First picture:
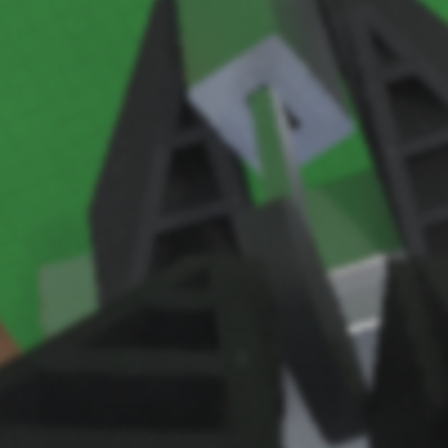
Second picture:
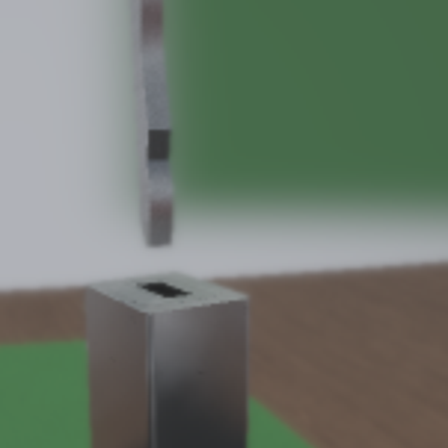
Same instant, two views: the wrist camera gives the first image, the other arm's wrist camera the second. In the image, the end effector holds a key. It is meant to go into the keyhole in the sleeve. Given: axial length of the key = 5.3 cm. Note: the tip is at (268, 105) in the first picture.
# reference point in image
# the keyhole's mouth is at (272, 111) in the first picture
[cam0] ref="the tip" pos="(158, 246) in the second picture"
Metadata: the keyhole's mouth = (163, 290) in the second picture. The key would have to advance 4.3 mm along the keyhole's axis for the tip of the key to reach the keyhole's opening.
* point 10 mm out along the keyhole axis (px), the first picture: (283, 161)
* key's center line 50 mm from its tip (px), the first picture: (319, 367)
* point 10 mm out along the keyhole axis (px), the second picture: (161, 201)
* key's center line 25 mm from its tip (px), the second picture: (148, 32)
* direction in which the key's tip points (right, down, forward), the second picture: [0.04, 1.00, -0.01]
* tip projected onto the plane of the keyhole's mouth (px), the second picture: (159, 282)
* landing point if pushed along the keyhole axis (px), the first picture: (264, 85)

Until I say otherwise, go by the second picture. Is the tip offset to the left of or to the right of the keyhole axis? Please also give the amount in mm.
left, 0.4 mm

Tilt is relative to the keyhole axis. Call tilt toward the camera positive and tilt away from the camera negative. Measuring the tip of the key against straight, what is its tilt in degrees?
+9°

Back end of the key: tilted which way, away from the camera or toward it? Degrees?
Away from the camera, 9°

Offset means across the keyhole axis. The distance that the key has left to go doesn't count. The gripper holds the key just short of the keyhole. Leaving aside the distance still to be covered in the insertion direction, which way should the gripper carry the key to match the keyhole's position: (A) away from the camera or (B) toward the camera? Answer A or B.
B

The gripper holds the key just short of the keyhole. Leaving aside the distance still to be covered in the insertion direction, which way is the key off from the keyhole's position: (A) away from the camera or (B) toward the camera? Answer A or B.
A

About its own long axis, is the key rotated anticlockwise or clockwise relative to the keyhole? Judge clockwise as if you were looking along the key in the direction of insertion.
clockwise

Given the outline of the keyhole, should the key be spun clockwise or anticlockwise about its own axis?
anticlockwise

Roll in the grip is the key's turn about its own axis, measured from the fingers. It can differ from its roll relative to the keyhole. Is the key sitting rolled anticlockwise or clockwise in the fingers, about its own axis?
anticlockwise
